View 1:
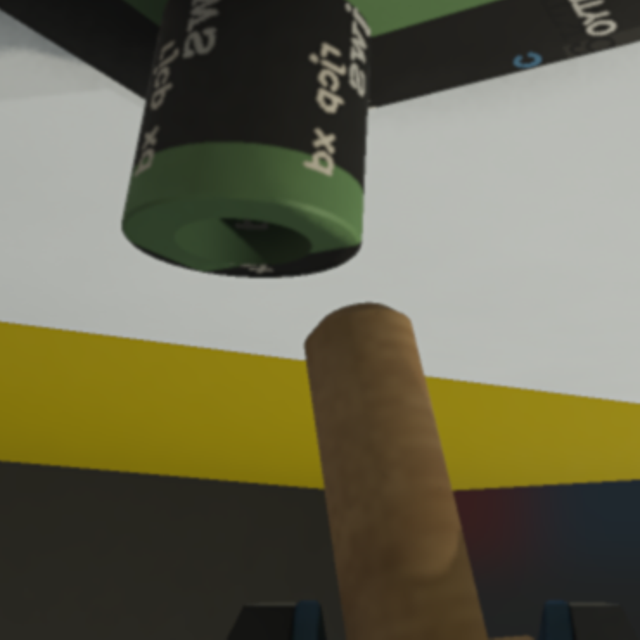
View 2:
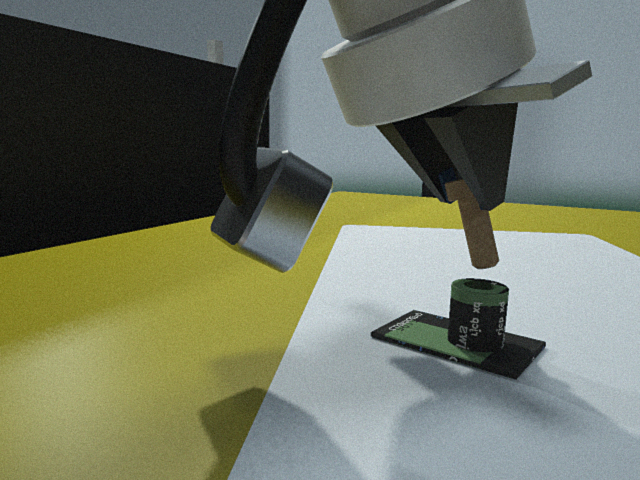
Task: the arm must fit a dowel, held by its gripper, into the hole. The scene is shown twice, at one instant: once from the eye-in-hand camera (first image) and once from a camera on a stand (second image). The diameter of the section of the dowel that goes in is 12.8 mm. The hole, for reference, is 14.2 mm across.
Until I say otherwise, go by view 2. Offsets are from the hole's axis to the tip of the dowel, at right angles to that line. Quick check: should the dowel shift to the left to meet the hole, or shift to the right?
It should shift to the left.
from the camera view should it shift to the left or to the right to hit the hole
to the left
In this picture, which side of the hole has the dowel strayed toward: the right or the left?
It has strayed toward the right.
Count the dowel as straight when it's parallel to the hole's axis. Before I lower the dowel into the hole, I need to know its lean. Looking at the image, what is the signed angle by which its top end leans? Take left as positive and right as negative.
16.5°
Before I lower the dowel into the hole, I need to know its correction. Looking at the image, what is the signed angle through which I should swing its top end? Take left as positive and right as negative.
-16.5°
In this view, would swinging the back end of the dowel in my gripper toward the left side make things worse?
Yes
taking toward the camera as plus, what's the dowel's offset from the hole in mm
-17.3 mm
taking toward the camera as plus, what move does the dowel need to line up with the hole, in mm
+17.3 mm
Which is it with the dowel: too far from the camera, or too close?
Too far from the camera, 17.3 mm.
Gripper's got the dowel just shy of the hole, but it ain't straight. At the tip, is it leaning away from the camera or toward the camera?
Toward
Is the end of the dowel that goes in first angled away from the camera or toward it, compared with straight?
toward
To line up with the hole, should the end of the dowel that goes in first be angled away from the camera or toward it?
away
